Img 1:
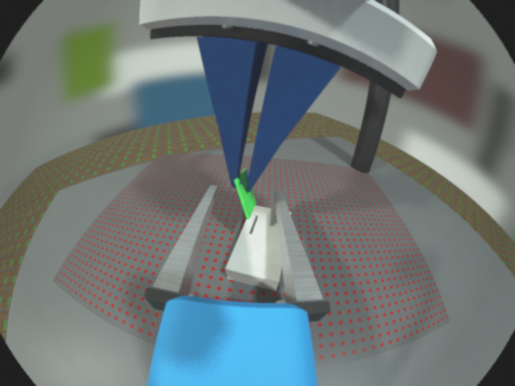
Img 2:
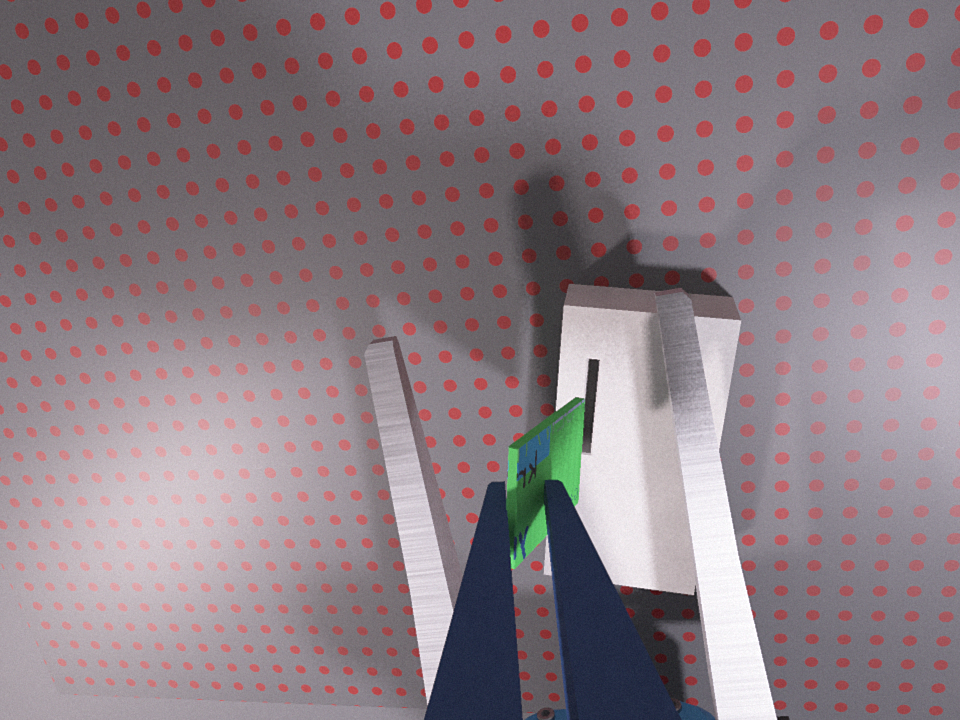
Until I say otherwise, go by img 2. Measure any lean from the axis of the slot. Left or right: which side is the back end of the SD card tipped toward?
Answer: Left

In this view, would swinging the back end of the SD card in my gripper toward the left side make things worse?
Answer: Yes

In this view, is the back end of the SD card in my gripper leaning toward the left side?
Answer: Yes

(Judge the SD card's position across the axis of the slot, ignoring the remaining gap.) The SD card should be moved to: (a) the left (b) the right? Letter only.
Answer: b

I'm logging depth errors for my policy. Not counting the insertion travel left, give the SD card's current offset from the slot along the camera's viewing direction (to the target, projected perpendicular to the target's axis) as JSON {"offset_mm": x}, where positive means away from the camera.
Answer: {"offset_mm": 2.3}

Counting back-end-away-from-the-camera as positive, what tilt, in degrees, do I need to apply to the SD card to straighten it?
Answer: 6 degrees

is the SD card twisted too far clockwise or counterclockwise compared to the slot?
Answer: counterclockwise
